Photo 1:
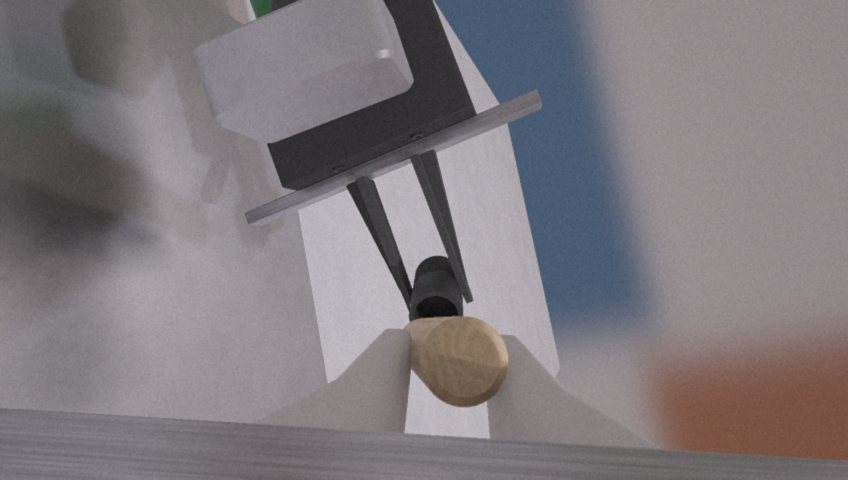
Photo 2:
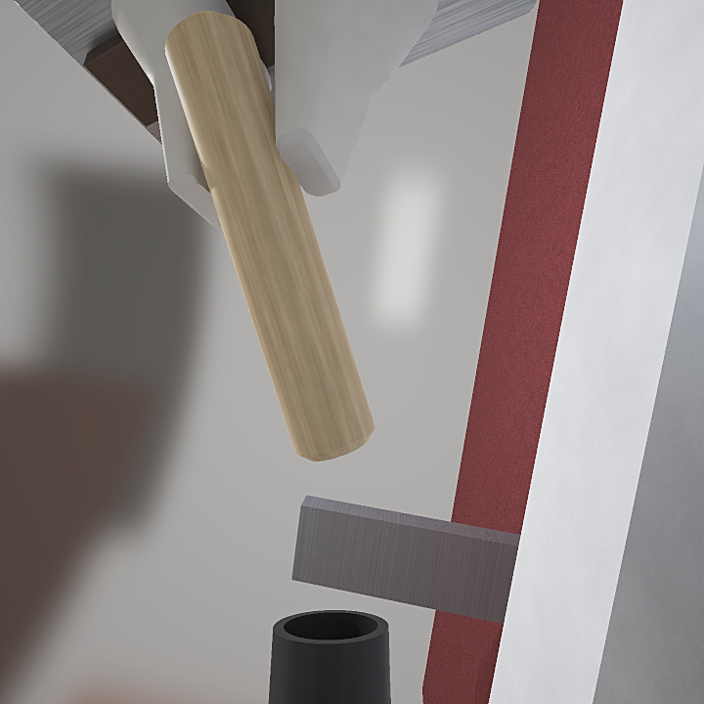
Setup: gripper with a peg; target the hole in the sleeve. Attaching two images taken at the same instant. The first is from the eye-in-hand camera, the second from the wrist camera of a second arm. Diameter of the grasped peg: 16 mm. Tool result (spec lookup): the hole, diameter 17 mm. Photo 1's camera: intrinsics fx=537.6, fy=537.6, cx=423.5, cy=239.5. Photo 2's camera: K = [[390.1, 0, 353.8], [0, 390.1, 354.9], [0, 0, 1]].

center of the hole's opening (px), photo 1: (436, 316)
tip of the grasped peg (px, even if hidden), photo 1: (422, 343)
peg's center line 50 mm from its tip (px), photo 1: (444, 352)
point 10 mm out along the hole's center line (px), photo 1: (435, 329)
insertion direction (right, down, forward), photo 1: [0.05, -0.33, 0.94]
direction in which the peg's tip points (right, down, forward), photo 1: [-0.10, 0.15, 0.98]
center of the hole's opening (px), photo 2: (331, 624)
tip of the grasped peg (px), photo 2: (338, 447)
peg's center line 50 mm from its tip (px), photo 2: (257, 194)
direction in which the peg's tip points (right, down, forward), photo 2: [0.30, 0.95, 0.05]
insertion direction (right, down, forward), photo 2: [0.00, 0.94, -0.35]
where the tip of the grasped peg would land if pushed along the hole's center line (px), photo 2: (336, 636)
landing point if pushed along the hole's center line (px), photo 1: (426, 301)

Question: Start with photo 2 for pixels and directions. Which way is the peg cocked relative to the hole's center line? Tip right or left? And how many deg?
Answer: right, 18°

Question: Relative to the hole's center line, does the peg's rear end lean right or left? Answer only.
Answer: left

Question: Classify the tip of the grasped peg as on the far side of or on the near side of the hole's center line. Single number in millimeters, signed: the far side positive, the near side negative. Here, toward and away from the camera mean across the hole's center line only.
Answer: -7.0

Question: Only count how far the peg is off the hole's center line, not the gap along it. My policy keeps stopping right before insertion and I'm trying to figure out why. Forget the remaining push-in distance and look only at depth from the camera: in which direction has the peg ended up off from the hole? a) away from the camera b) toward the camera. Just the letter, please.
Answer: b

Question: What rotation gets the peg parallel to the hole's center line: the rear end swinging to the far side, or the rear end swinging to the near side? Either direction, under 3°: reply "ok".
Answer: far side

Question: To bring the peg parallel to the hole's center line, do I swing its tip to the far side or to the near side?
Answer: near side
